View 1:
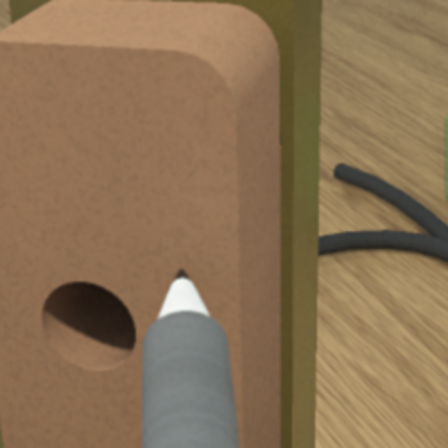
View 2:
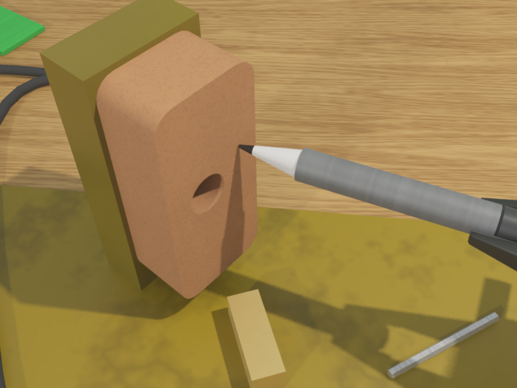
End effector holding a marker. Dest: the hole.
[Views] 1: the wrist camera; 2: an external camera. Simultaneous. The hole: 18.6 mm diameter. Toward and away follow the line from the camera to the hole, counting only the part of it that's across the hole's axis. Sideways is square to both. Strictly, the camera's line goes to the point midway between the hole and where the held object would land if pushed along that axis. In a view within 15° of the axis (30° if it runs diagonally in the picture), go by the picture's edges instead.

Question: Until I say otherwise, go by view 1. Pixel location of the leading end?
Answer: x=181, y=272
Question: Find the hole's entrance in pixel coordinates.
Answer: x=88, y=326
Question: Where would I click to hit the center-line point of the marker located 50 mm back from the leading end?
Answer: x=189, y=434
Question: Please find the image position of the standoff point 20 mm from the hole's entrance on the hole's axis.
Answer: x=46, y=381
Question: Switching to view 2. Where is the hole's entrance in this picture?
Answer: x=207, y=193
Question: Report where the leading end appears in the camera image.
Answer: x=238, y=145
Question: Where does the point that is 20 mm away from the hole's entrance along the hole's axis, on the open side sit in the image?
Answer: x=244, y=219
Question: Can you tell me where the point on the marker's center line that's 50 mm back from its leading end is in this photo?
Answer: x=359, y=181
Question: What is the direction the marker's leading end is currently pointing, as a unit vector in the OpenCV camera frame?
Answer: [-0.92, -0.29, 0.25]
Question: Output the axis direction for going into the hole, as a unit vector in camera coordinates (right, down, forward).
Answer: [-0.75, -0.49, 0.45]
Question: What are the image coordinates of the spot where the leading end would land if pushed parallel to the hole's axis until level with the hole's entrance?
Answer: x=238, y=145
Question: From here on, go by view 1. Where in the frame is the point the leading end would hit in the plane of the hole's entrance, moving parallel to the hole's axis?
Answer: x=182, y=271
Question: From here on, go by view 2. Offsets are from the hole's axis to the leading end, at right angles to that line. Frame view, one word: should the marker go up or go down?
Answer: down
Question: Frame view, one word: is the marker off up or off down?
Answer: up
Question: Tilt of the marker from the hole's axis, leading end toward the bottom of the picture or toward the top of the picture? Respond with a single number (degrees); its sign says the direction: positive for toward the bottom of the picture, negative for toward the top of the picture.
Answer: 15
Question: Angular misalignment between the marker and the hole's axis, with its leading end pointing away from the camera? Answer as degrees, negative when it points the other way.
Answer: -11
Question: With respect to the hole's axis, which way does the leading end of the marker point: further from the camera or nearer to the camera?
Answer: Nearer
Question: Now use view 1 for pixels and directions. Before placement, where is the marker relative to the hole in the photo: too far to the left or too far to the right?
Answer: It's too far to the right.
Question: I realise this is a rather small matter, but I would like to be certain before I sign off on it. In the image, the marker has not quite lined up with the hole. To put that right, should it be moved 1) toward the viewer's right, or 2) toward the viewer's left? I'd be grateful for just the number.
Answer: 2
